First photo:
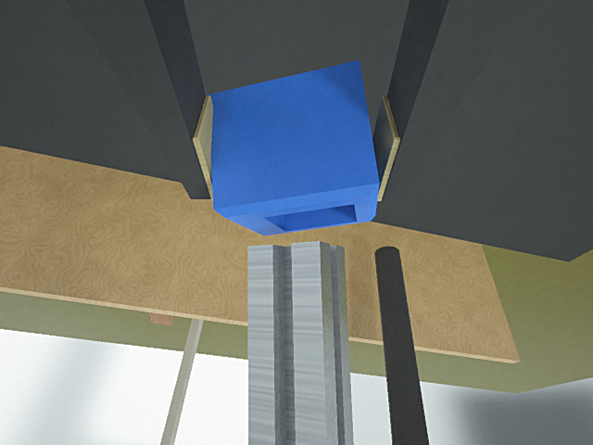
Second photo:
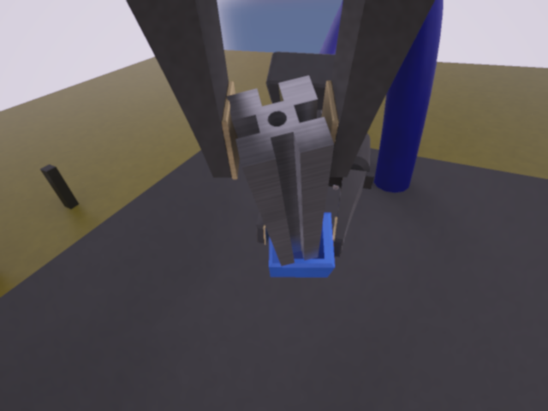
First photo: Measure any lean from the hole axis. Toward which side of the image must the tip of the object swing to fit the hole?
Left
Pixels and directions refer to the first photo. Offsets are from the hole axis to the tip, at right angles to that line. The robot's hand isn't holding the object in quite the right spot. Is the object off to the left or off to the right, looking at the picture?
It's off to the left.
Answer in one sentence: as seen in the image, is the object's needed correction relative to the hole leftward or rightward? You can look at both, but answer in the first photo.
Its needed correction is rightward.
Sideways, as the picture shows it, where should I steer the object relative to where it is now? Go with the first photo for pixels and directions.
Further right
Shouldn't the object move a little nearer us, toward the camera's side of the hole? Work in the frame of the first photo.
Yes
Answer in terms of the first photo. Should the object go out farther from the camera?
No
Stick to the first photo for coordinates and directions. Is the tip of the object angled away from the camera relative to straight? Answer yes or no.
no
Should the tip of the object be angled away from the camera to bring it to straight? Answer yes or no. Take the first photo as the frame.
yes
